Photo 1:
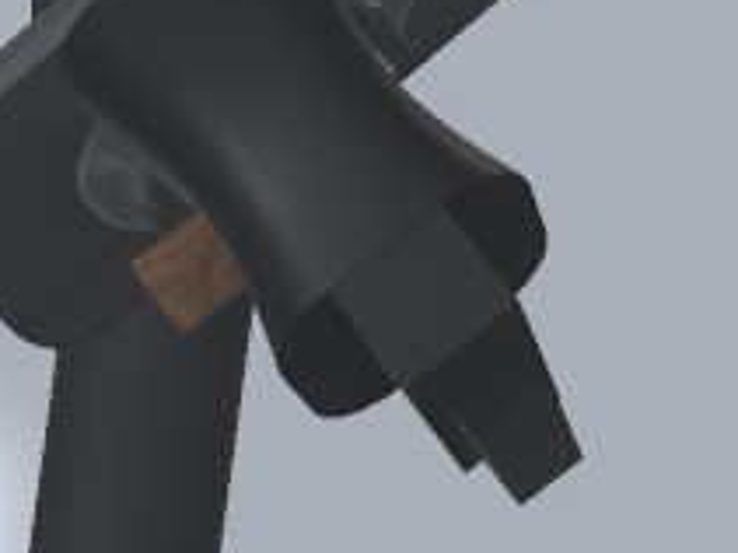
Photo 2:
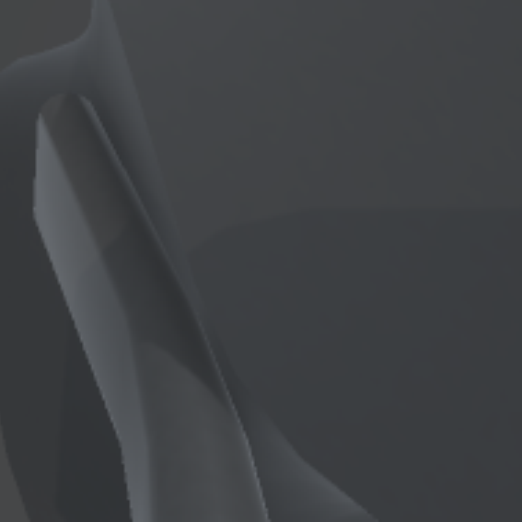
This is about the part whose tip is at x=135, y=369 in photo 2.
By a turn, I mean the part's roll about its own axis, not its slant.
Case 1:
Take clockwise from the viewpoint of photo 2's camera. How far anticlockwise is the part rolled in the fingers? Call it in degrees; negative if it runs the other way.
5
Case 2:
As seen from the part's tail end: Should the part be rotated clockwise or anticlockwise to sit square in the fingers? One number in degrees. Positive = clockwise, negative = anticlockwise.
5
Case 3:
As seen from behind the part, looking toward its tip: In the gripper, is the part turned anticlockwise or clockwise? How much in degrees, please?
5 deg anticlockwise
